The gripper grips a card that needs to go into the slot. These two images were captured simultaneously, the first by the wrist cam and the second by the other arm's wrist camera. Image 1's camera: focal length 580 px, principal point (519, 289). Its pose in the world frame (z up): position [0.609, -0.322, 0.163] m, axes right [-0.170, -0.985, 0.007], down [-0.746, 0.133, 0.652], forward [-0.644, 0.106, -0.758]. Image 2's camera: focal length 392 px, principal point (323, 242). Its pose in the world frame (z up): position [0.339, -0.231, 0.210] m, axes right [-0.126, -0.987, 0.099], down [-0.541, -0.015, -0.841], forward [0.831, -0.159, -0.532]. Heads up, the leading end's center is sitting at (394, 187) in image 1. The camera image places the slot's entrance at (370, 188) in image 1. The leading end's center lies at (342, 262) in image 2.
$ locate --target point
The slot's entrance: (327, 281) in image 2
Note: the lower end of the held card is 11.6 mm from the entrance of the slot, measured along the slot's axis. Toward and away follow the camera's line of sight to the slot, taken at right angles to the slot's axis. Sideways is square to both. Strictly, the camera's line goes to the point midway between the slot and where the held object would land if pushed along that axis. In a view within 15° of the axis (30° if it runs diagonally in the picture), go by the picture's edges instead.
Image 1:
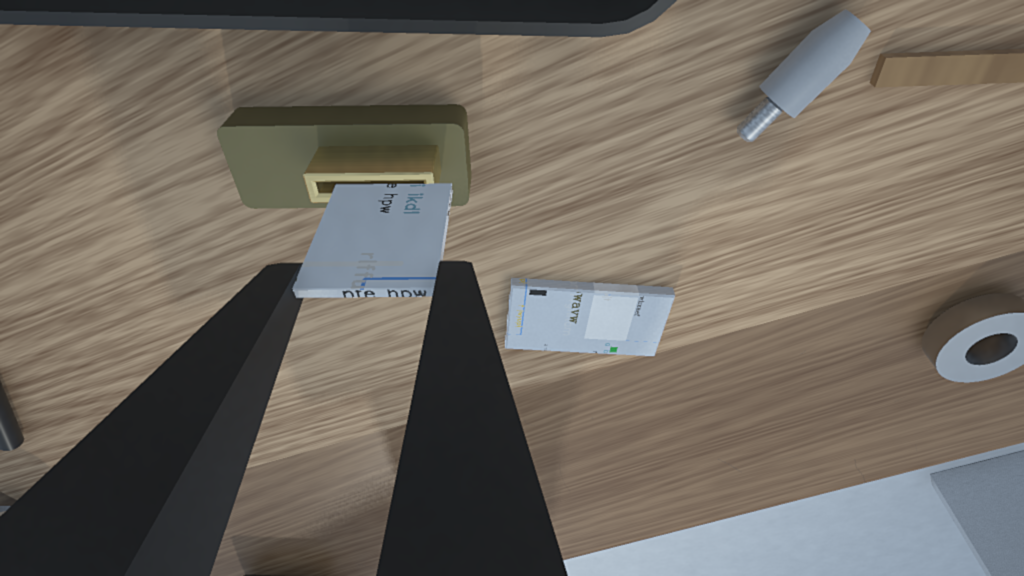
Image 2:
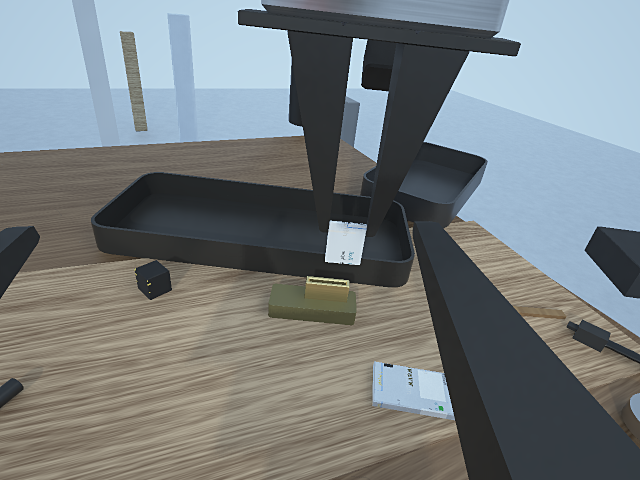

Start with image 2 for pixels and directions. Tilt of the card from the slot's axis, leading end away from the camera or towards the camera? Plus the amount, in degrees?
Away, 2.4°
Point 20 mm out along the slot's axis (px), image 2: (331, 257)
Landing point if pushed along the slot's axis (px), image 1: (402, 160)
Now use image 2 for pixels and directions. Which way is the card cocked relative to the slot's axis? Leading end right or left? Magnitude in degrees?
Right, 0.2°
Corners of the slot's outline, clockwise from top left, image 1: (314, 183), (423, 182), (425, 193), (317, 195)
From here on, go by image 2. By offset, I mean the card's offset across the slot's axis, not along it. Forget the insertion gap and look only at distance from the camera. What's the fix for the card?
Move it toward the camera.
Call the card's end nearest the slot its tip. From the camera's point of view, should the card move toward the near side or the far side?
Toward the near side.
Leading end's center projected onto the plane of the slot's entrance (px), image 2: (340, 276)
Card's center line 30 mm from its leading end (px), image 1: (367, 285)
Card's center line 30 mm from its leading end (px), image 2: (347, 225)
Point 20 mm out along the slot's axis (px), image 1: (352, 239)
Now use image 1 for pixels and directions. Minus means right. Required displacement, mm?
5 mm
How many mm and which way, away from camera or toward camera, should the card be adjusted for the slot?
10 mm away from the camera.
